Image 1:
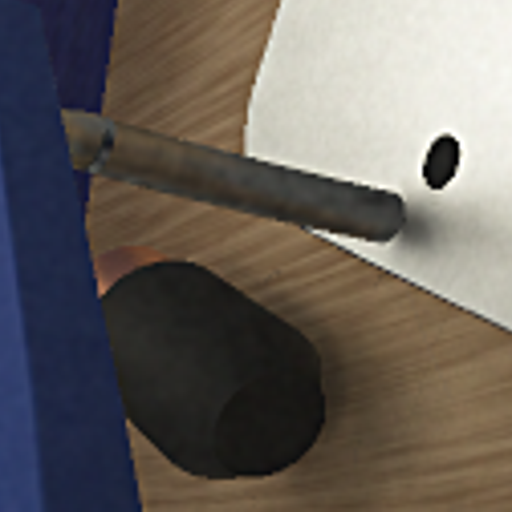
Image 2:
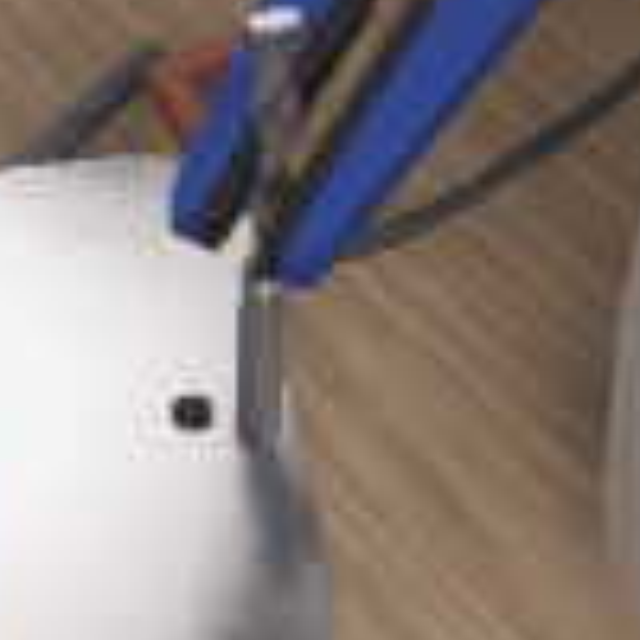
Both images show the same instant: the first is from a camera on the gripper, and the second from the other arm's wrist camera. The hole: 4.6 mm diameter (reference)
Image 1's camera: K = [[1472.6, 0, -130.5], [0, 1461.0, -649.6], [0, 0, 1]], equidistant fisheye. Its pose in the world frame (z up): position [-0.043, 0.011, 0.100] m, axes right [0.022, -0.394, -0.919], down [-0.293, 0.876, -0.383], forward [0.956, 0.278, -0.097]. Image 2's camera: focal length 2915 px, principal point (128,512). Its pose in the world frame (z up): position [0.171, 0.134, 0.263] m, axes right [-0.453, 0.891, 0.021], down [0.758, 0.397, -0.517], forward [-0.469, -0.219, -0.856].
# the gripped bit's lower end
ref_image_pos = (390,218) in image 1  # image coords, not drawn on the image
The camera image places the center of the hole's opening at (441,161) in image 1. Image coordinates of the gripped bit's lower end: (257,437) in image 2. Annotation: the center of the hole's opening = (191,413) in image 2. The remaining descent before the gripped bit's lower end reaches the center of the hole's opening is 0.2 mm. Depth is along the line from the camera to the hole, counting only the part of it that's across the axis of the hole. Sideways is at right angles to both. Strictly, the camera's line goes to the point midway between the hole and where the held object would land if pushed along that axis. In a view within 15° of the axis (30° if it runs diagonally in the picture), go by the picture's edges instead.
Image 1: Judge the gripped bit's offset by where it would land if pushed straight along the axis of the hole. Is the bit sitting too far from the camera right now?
Yes
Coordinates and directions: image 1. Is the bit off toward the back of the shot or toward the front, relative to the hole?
Toward the back
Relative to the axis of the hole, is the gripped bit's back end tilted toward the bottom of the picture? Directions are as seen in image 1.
No
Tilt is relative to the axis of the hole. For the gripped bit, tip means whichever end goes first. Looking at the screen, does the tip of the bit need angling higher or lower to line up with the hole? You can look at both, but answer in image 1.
Higher
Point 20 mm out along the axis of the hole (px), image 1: (224,115)
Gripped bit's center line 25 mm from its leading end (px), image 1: (120,151)
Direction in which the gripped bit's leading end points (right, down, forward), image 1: [0.91, 0.41, 0.09]
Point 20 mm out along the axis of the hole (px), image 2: (200,292)
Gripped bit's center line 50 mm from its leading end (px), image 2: (271,104)
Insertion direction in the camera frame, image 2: [-0.02, 0.52, 0.86]
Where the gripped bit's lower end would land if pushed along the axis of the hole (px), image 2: (256,438)
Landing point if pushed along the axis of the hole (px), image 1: (393,219)
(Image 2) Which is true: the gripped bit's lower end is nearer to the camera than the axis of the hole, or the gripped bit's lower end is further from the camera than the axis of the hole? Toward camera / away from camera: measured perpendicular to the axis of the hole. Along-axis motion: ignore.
Nearer
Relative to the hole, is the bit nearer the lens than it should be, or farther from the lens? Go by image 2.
Nearer
